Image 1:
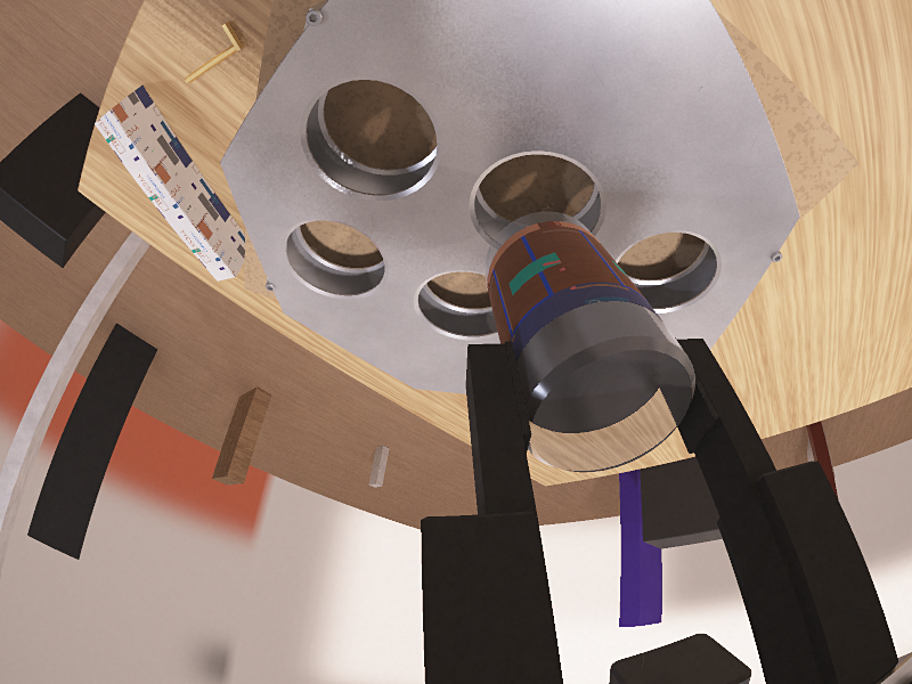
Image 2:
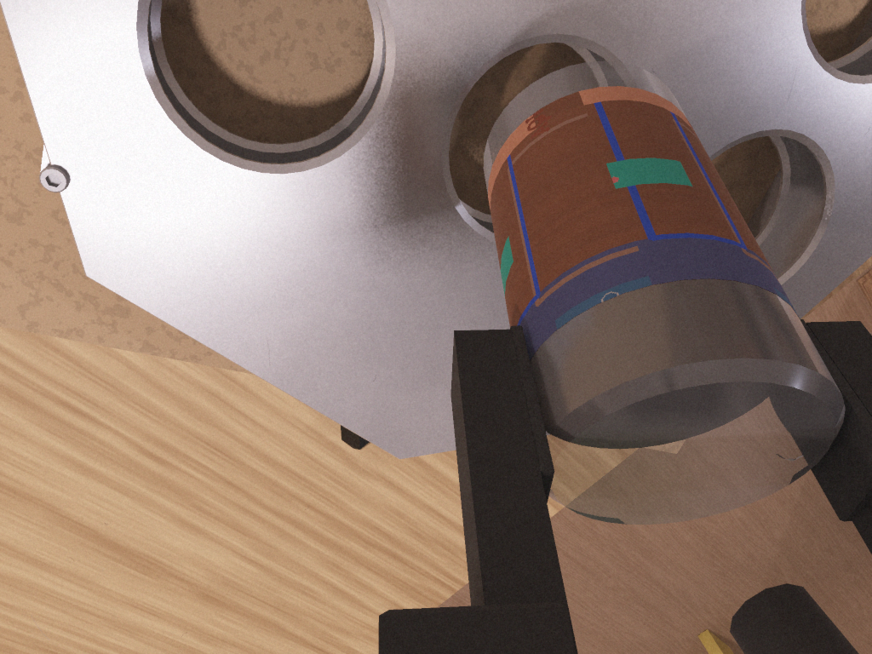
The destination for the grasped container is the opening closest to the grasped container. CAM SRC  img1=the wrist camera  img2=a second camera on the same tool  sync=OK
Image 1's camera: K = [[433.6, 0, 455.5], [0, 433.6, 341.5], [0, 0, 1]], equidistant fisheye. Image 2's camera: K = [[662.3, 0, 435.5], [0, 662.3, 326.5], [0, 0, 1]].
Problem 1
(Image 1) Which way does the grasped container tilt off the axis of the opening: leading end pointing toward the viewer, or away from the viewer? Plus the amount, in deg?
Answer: 17 degrees away

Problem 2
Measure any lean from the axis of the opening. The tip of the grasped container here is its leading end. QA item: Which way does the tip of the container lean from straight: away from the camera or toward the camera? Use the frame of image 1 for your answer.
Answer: The tip leans 17° away from the camera.

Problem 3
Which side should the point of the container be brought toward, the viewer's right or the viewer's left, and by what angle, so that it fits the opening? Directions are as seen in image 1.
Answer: The viewer's right, 12°

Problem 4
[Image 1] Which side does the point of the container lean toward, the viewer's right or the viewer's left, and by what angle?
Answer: The viewer's left, 12°

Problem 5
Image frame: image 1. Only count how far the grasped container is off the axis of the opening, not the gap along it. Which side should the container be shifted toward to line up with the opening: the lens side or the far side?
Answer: the lens side

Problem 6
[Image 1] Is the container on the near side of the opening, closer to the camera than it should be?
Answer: No

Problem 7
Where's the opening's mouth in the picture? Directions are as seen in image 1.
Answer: (537, 210)

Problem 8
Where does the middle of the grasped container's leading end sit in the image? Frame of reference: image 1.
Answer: (541, 265)

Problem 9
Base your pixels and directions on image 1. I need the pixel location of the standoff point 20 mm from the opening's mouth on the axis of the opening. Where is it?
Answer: (539, 243)

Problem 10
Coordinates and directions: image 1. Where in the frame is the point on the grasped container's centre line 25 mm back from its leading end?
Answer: (559, 299)

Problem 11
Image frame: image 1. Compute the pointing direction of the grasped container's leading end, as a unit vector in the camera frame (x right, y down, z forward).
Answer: [-0.06, -0.59, 0.81]

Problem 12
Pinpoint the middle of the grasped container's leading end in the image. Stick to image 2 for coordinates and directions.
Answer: (580, 151)

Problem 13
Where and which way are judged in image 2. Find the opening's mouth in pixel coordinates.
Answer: (546, 150)

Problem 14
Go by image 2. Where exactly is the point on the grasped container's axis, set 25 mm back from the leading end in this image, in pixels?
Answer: (605, 224)

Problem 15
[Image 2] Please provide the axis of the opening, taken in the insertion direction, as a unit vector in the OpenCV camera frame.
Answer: [-0.22, -0.48, 0.85]

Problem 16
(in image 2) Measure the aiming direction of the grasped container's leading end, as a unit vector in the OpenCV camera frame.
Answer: [-0.05, -0.75, 0.66]

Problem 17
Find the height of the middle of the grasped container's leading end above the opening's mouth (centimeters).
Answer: 2.49

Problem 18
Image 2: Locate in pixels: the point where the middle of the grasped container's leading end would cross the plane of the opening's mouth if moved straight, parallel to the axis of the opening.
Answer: (540, 125)

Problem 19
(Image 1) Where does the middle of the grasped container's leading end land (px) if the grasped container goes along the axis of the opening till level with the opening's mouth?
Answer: (540, 223)

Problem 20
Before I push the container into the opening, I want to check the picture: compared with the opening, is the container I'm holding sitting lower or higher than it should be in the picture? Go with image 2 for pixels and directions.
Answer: higher

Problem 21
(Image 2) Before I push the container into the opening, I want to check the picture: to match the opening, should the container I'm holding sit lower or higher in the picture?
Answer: lower

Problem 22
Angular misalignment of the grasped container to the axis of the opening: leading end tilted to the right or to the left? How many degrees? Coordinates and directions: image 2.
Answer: 9 degrees right

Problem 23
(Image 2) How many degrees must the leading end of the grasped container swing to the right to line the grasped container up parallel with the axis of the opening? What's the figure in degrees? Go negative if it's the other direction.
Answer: -9

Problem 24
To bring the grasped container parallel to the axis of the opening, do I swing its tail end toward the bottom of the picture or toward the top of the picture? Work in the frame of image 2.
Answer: up

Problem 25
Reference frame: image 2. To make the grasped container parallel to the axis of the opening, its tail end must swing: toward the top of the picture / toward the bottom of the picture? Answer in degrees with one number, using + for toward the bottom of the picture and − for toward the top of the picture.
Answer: -19
